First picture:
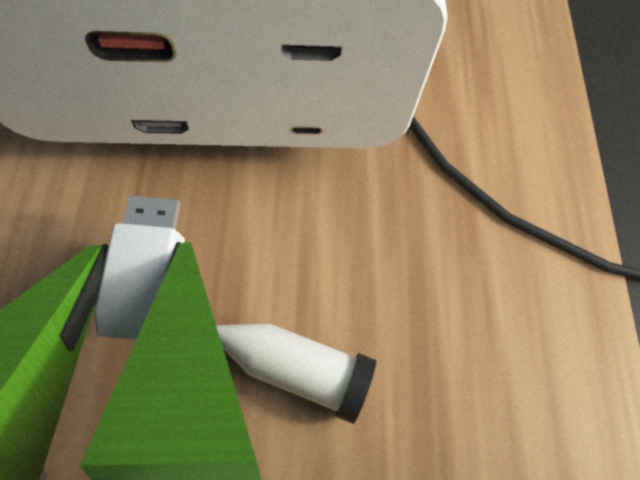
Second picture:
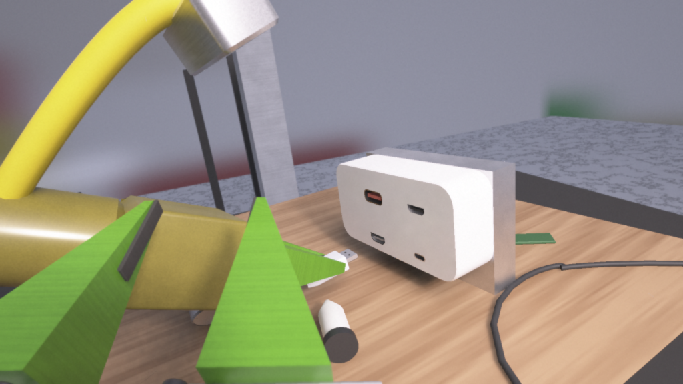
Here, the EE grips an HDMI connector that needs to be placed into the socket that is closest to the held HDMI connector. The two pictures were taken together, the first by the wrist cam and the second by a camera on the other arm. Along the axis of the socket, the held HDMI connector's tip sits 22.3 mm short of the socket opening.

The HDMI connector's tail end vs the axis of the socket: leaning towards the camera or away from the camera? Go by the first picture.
Away

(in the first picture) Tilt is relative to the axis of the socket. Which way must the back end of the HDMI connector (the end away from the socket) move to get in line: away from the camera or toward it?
Toward it

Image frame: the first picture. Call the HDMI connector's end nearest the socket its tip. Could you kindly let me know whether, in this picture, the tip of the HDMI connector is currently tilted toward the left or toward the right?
The tip is tilted toward the right.

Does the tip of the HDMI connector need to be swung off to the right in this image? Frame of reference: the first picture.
No.

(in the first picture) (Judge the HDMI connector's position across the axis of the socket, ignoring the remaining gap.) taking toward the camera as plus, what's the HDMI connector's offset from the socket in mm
-3 mm
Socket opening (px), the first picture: (161, 127)
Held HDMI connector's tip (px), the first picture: (156, 200)
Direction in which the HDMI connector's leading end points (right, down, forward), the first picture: [0.11, -0.96, 0.26]
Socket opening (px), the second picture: (377, 238)
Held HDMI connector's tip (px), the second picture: (353, 253)
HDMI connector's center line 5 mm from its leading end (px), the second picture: (347, 257)
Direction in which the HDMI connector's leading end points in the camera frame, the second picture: [0.86, -0.39, 0.34]
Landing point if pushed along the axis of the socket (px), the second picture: (378, 243)
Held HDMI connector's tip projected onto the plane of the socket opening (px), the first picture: (164, 133)
